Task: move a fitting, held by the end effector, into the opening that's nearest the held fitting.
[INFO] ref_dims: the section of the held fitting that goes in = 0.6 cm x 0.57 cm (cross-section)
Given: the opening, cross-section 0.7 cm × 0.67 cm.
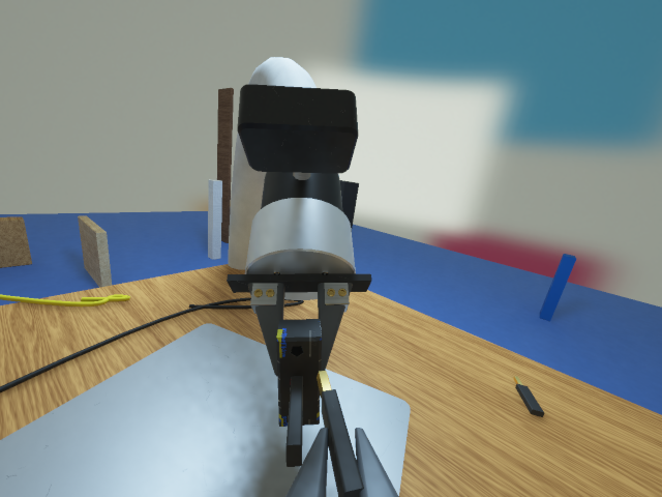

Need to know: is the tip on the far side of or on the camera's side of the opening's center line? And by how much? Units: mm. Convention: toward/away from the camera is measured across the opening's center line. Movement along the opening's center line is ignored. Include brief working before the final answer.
Tip at (322, 374), opening at (297, 351)
Gap along the axis ≈ 11.9 mm
Pushed straight in, it lands at (321, 359)
Its miss has a component of 9.0 px away from the camera
Scale that way ≈ 1.56 px/mm
Offset = 9.0 / 1.56 = 5.8 mm
Answer: 5.8 mm to the far side
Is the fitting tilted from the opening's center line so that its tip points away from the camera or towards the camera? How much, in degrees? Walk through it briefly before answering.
Tip at (322, 374)
50 mm back along its center line: (348, 482)
If it were straight, that would be at (330, 484)
The difference has a component of 0.7 px away from the camera
At about 2.15 px/mm, that's 0.7 / 2.15 = 0.3 mm
Its rear end leans asin(0.3 / 50) = 0° that way
Answer: 0 deg
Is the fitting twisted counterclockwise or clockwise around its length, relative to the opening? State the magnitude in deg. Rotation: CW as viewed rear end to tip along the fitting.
1 deg counterclockwise
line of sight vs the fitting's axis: 42 deg
